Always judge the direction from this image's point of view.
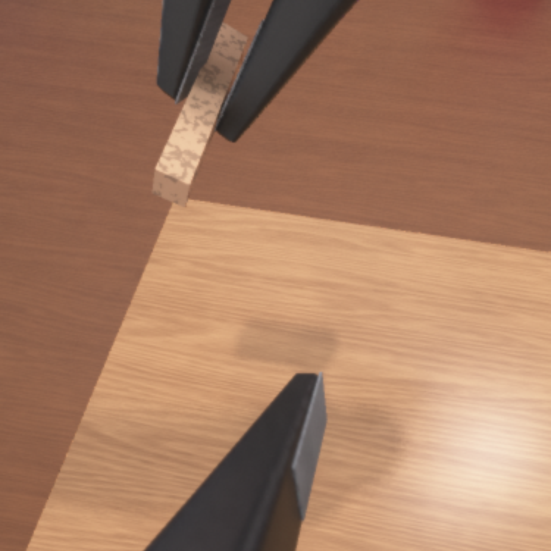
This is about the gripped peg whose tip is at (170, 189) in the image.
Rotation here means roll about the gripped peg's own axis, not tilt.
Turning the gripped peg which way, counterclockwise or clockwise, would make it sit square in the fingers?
clockwise
